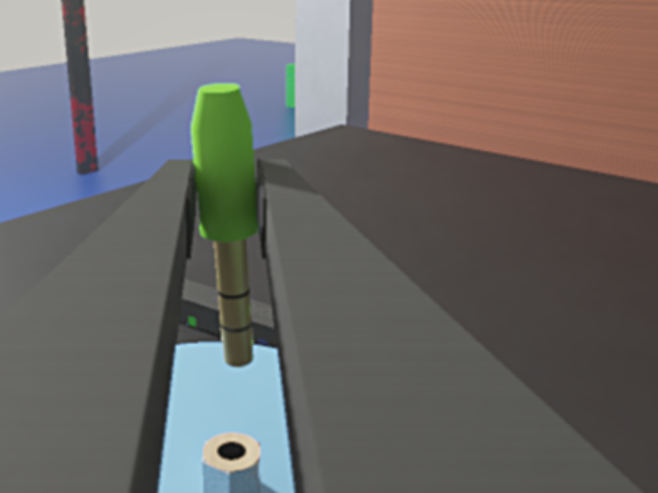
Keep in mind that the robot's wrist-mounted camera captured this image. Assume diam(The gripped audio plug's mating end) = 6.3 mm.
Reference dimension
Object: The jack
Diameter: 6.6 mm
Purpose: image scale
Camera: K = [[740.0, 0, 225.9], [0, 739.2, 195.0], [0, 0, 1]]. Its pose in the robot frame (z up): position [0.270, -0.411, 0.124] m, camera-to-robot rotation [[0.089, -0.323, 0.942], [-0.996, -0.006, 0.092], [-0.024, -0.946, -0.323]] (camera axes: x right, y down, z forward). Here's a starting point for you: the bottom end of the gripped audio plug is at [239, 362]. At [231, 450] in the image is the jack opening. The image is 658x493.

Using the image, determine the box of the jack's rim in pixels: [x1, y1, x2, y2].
[216, 441, 246, 461]
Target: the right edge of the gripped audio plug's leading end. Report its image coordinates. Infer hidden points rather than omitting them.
[249, 361]
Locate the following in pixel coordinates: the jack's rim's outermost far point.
[231, 441]
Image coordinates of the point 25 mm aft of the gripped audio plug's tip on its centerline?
[231, 253]
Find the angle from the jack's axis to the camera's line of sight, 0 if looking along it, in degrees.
52°
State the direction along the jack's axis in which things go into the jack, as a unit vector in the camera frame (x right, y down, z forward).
[0.02, 0.95, 0.32]
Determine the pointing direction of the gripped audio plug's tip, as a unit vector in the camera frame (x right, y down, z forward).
[0.07, 0.93, 0.35]
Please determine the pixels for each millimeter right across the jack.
4.6
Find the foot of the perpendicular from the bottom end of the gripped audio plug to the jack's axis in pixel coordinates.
[229, 363]
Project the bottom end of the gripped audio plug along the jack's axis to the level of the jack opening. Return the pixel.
[240, 449]
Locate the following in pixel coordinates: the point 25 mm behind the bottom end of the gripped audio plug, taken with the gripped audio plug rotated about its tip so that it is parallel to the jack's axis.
[236, 251]
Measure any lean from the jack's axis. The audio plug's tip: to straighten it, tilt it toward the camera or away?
Toward, by 2°.
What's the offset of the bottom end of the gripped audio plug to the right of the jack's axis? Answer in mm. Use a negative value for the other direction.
2.0
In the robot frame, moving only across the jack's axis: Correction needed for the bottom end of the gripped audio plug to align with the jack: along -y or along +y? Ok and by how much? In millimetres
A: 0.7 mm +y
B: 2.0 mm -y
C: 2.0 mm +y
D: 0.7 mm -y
C
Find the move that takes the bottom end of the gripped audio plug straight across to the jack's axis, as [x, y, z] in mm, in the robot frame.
[-0.6, 2.0, 0.0]
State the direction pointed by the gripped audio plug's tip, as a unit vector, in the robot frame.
[0.03, -0.04, -1.00]
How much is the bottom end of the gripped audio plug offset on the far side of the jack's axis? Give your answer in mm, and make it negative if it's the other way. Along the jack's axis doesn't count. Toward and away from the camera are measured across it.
0.4
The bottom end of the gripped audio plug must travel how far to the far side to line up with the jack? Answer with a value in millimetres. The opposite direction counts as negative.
-0.4
